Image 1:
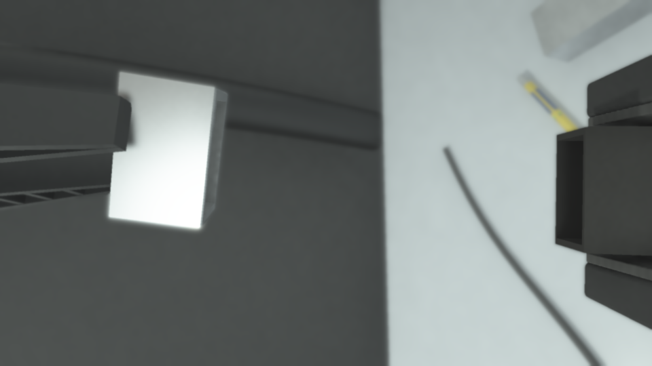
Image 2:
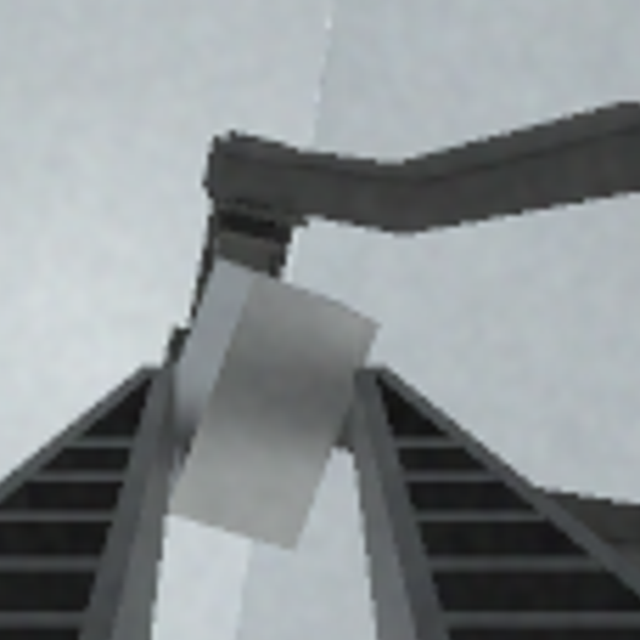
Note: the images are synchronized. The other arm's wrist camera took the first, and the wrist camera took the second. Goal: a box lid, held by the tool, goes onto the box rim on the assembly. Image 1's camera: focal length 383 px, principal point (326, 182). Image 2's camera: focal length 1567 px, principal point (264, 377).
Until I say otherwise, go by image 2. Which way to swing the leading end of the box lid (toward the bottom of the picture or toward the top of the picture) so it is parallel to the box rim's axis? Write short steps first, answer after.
Leading end at (236, 385)
10 mm back along its center line: (260, 405)
If it were straight, that would be at (234, 412)
The difference has a component of 5.4 px toward the top of the picture
At about 9.37 px/mm, that's 5.4 / 9.37 = 0.6 mm
Its tail end leans asin(0.6 / 10) = 3° that way, so its leading end points toward the bottom of the picture
Answer: up

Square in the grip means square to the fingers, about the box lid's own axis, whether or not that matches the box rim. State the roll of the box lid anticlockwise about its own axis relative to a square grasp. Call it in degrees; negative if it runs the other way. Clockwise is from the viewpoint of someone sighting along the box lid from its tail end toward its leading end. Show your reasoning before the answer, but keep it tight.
Across its leading end, its midline runs from (197, 490) to (275, 278)
Square in the fingers, that would run from (236, 495) to (235, 272)
So it's rolled about 21° clockwise
Answer: -21

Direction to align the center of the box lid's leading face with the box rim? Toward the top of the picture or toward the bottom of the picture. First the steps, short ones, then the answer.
Leading end at (236, 385), box rim at (237, 302)
Gap along the axis ≈ 63.4 mm
Pushed straight on, it lands at (243, 268)
Its miss has a component of 34.7 px toward the top of the picture
Scale that way ≈ 6.65 px/mm
Offset = 34.7 / 6.65 = 5.2 mm
Answer: down

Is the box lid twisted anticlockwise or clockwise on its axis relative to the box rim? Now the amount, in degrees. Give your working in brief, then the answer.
Across its leading end, its midline runs from (197, 490) to (275, 278)
Matched to the box rim, that would run from (213, 494) to (260, 273)
So it's rolled about 9° clockwise
Answer: clockwise, 9°

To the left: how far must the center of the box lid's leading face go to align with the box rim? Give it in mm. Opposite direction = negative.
0.9

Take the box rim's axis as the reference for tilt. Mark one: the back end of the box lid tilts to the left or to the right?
right

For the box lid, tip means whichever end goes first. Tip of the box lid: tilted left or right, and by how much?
Left by 15°

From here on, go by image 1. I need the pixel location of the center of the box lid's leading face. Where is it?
(215, 155)

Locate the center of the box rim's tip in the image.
(569, 189)

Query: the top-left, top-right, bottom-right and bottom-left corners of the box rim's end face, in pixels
(556, 134), (585, 126), (583, 253), (554, 244)

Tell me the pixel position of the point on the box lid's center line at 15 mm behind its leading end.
(133, 144)

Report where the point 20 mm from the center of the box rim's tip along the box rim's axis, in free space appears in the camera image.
(449, 187)

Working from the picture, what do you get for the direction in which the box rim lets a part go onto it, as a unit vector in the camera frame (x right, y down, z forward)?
[0.99, 0.02, -0.11]

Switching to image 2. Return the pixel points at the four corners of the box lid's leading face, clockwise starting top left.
(216, 256), (333, 299), (255, 508), (137, 472)

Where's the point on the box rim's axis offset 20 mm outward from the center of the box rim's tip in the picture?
(235, 335)

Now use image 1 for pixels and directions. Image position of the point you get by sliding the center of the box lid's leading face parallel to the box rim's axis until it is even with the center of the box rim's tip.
(568, 158)
